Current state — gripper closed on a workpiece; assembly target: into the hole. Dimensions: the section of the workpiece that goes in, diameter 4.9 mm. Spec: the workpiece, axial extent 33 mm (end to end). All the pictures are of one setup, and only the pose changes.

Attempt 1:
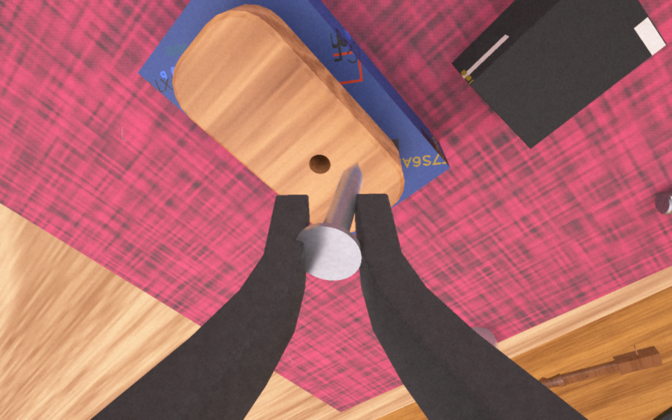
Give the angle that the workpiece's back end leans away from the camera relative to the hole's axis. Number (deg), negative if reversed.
0

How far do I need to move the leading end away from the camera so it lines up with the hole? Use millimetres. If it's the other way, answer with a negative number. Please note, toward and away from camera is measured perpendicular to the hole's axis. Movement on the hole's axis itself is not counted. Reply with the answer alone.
5.8

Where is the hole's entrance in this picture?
(319, 164)

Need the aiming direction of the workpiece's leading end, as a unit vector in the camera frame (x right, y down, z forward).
[0.19, -0.54, 0.82]

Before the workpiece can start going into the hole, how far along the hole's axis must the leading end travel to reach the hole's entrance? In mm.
8.8 mm

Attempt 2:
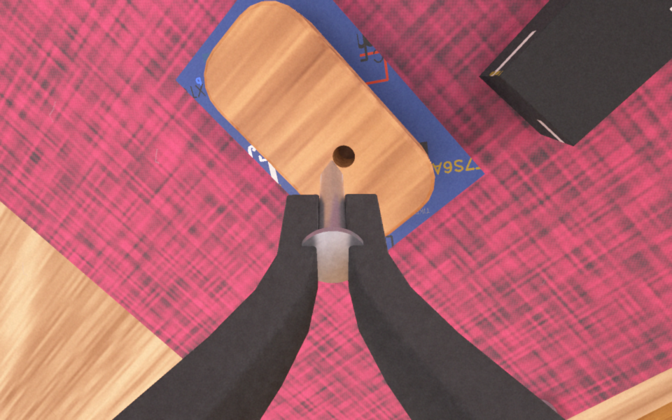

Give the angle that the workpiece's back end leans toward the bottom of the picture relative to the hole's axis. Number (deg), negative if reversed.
16

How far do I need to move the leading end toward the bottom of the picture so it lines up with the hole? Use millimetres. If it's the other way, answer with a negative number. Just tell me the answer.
0.1

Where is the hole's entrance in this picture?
(343, 156)

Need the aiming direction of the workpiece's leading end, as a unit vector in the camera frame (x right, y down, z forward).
[-0.02, -0.57, 0.82]

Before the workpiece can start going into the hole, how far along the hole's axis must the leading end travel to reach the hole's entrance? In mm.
Hard to tell from nearly end-on: about 0 to 10 mm. A side view would settle it.

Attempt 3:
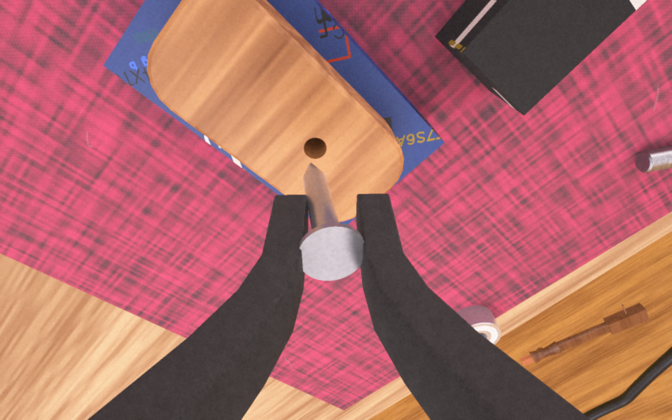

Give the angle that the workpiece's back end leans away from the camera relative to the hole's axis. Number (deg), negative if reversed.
-1

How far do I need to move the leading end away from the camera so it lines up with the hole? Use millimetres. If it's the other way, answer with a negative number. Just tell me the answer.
-0.9

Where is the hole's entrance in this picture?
(315, 148)

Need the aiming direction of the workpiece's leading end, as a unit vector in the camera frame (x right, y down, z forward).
[-0.16, -0.54, 0.83]

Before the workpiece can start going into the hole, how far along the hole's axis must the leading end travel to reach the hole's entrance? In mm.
6.4 mm

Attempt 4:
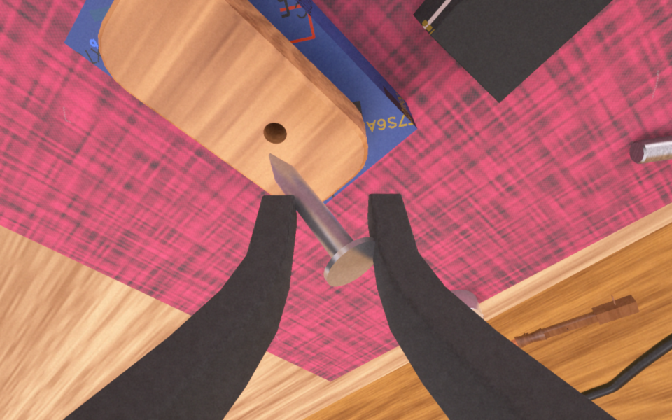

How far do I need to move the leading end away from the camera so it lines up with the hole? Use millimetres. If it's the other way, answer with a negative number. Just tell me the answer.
0.1

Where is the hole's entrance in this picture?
(275, 133)

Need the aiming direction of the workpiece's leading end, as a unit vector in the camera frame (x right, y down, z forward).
[-0.53, -0.64, 0.55]

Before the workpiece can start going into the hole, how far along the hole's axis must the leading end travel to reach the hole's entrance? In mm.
10.2 mm

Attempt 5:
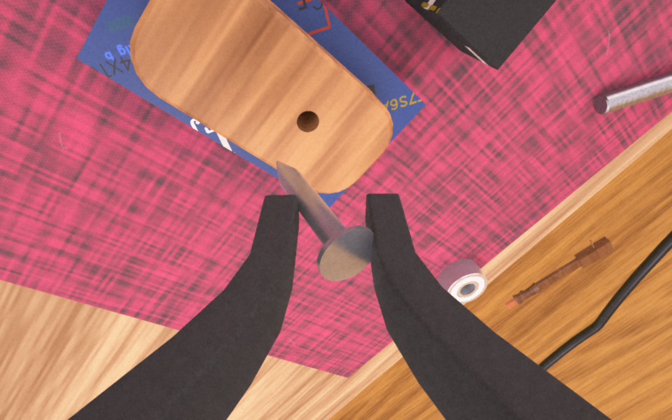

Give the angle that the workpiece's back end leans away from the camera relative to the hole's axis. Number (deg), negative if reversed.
5

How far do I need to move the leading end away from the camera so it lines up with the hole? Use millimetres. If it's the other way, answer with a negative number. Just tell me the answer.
-1.9

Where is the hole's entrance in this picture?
(308, 121)

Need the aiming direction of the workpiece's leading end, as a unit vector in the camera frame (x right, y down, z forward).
[-0.47, -0.56, 0.69]

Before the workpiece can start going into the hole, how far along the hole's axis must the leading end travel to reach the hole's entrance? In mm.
11.7 mm

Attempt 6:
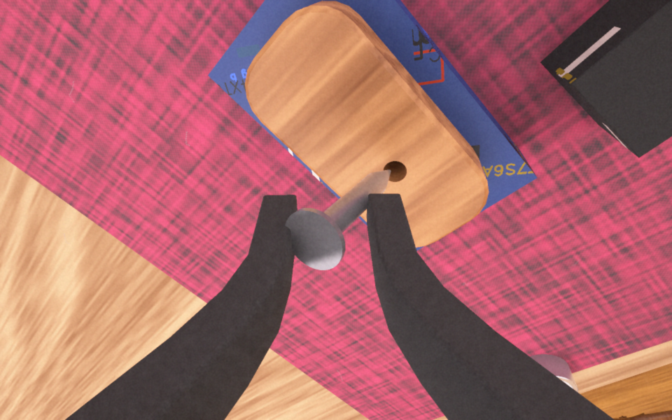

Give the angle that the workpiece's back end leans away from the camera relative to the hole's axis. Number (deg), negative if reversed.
-4

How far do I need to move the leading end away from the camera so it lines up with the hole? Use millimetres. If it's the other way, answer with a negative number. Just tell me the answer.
1.8

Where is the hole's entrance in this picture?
(394, 171)

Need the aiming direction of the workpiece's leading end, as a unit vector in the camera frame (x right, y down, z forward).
[0.48, -0.42, 0.77]

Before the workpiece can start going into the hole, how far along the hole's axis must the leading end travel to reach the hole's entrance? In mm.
3.3 mm

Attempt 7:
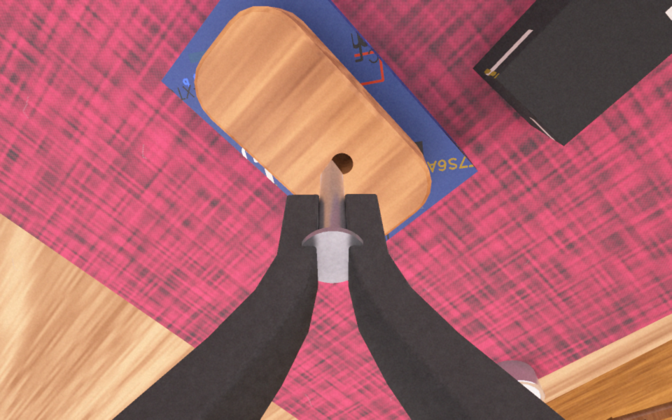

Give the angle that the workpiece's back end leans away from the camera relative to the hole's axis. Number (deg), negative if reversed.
7

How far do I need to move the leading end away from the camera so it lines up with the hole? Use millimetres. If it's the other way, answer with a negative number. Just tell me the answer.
2.2

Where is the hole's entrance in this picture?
(342, 163)

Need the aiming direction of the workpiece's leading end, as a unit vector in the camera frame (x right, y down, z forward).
[-0.02, -0.57, 0.82]

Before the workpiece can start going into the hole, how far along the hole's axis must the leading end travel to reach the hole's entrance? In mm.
6.4 mm

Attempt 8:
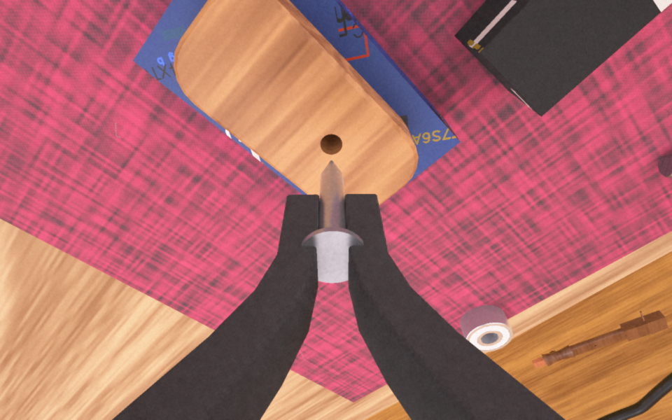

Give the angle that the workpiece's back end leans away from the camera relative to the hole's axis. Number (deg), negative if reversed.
0

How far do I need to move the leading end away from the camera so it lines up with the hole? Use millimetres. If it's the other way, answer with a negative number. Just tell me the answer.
0.0

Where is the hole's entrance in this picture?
(331, 144)

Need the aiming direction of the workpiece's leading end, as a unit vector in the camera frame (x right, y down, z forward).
[-0.02, -0.57, 0.82]

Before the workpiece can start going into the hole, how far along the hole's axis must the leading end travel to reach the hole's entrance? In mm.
9.2 mm
